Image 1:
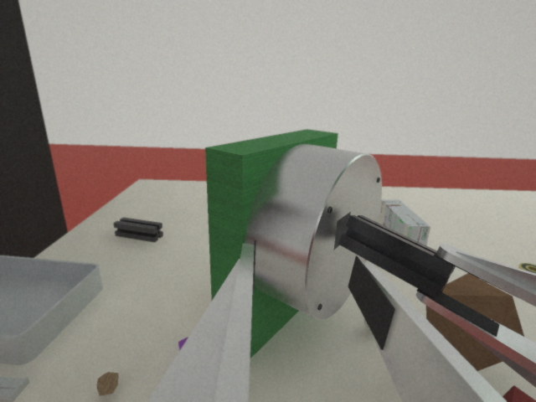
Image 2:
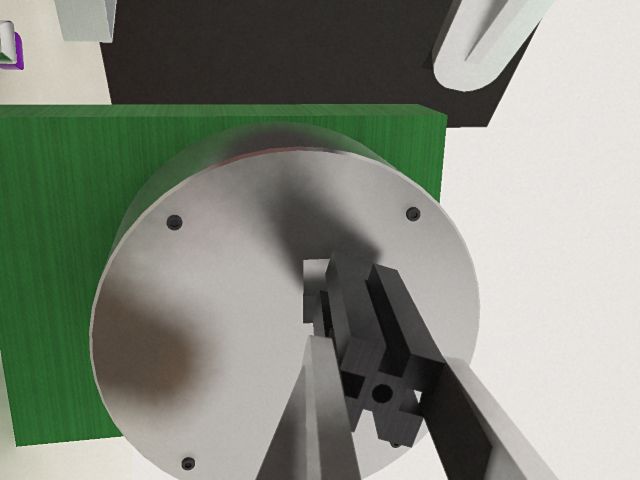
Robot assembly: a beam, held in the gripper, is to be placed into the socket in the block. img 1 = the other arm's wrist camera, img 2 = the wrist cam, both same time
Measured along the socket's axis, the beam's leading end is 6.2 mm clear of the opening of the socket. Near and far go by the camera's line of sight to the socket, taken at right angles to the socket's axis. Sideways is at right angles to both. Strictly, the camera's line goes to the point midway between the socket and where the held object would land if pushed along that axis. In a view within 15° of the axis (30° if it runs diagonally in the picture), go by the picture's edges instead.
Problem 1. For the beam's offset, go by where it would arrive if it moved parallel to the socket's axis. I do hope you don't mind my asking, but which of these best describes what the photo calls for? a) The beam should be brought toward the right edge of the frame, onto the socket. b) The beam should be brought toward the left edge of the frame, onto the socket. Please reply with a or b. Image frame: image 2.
b

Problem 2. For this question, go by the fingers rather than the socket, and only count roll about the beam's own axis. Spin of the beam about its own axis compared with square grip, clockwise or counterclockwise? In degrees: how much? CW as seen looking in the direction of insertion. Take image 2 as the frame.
clockwise, 7.4°

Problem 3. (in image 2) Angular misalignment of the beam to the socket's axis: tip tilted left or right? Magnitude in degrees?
right, 5.5°

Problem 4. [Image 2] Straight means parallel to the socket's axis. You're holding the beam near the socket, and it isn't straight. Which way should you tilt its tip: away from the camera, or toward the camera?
toward

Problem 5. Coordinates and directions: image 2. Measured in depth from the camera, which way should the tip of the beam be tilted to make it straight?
Toward the camera

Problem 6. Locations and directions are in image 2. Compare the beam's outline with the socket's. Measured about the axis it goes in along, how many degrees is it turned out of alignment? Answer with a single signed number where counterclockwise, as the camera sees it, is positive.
-17.0 degrees

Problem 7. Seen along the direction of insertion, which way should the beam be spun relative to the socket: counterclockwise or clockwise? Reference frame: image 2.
It should be spun counterclockwise.

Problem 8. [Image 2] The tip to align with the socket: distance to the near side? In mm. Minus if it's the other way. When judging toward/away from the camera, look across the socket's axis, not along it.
0
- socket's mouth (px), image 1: [342, 230]
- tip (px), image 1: [350, 229]
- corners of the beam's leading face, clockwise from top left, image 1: [350, 215], [361, 215], [350, 241], [338, 244]
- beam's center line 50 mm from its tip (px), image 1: [427, 268]
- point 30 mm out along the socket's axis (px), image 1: [387, 244]
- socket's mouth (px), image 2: [337, 290]
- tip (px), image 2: [354, 291]
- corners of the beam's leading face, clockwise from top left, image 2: [332, 250], [397, 269], [375, 330], [312, 312]
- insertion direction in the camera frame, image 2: [-0.19, -0.32, 0.93]
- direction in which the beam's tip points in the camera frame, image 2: [-0.04, -0.25, 0.97]
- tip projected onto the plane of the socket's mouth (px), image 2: [349, 283]
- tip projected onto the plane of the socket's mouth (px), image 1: [341, 226]
